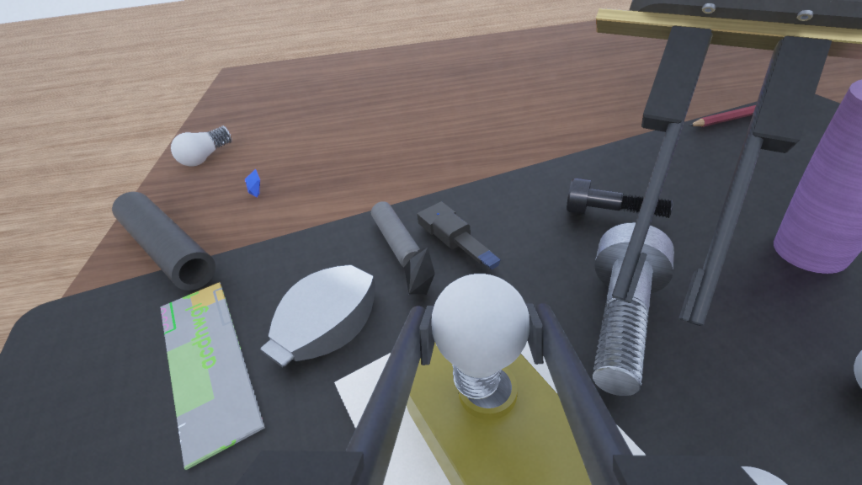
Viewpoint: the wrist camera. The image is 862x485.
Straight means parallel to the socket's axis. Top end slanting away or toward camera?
toward
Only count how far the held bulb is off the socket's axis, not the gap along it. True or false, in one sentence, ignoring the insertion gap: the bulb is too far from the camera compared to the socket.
False, it is not too far from the camera.
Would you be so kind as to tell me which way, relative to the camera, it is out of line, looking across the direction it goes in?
Toward the camera
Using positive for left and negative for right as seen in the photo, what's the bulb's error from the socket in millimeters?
+4 mm
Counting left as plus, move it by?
-4 mm
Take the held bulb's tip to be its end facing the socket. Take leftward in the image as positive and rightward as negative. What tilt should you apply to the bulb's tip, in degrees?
-3.3°
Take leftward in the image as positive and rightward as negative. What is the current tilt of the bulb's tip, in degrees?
3.3°
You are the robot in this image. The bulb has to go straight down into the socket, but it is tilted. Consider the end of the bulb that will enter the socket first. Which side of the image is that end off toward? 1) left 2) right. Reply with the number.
1
